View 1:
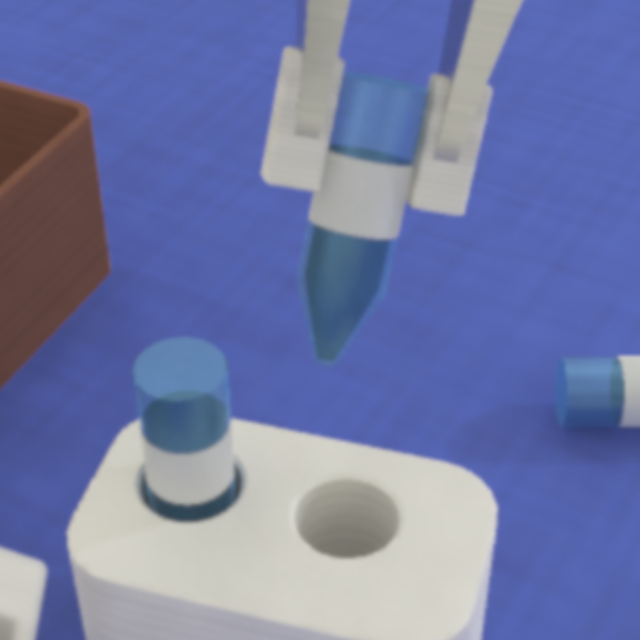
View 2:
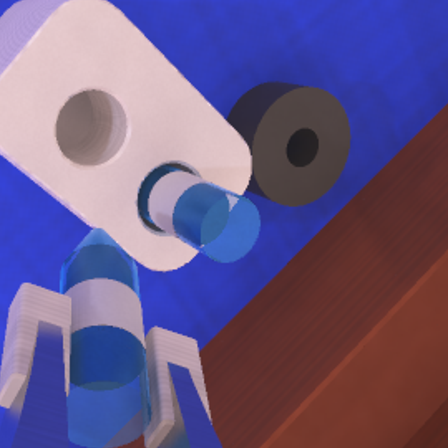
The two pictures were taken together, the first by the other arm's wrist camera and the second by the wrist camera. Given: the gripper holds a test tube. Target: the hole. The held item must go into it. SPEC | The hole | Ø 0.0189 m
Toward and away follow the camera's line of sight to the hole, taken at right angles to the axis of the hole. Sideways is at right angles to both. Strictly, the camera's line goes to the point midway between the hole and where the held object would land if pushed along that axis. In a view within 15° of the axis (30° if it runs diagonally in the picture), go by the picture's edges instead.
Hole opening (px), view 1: (347, 514)
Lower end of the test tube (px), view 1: (325, 362)
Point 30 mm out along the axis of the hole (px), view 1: (349, 392)
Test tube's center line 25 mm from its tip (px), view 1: (353, 228)
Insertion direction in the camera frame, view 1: [0.02, 0.73, 0.68]
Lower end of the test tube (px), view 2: (98, 235)
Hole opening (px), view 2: (93, 128)
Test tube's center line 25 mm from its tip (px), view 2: (99, 309)
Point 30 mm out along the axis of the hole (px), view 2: (150, 152)
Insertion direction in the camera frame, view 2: [-0.41, -0.22, 0.89]
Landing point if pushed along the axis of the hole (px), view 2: (70, 214)
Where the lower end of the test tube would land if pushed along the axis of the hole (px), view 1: (324, 429)
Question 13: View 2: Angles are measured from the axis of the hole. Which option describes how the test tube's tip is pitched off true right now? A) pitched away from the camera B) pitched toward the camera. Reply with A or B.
A
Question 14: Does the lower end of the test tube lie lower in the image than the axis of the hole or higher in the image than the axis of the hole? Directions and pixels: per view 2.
Lower
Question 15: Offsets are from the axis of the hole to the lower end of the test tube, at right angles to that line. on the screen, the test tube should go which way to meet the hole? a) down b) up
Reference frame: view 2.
b
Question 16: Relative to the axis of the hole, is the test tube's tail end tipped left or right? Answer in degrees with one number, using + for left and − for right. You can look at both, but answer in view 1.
-11
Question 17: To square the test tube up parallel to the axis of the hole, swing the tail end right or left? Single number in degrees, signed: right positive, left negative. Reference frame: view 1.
-11
